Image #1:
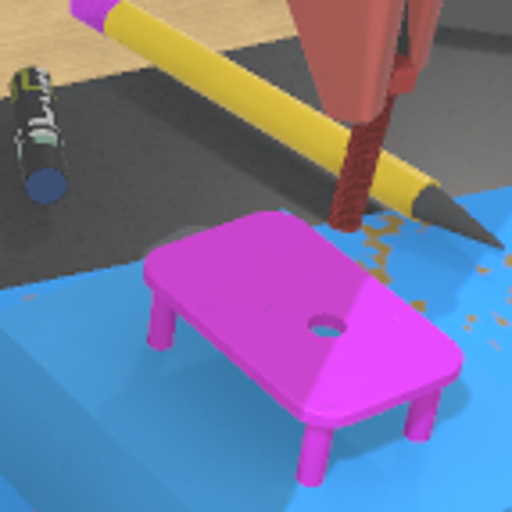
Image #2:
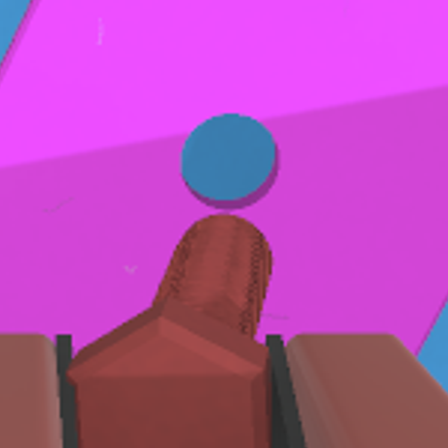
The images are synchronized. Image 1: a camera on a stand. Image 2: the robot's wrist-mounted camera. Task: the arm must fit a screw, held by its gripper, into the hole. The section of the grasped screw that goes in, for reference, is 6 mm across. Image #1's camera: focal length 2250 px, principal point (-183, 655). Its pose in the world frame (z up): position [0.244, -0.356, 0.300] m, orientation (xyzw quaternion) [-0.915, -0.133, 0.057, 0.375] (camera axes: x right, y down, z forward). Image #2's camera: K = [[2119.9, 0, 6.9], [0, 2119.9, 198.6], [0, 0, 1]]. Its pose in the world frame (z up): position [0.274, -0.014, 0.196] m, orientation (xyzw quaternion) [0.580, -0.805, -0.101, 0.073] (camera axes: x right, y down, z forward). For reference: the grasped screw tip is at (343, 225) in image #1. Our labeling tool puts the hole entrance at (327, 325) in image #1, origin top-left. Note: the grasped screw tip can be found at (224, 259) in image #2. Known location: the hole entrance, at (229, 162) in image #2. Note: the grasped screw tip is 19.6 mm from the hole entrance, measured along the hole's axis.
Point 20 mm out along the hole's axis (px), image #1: (345, 232)
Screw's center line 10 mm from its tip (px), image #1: (357, 172)
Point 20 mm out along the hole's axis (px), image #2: (263, 238)
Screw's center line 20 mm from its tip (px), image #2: (189, 361)
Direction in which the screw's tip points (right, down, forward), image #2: [0.19, -0.24, 0.95]
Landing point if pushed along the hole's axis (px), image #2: (196, 181)
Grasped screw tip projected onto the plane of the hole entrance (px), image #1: (325, 316)
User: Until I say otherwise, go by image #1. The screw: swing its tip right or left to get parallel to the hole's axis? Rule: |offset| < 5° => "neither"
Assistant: neither
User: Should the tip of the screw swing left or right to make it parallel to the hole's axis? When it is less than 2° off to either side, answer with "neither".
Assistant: Right
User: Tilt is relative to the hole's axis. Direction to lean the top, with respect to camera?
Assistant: Toward the camera.
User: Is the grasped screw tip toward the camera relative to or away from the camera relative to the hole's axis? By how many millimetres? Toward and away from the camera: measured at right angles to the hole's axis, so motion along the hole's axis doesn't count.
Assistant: 2.6 mm away
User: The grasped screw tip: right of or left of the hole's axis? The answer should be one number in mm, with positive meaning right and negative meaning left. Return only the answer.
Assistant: -0.6
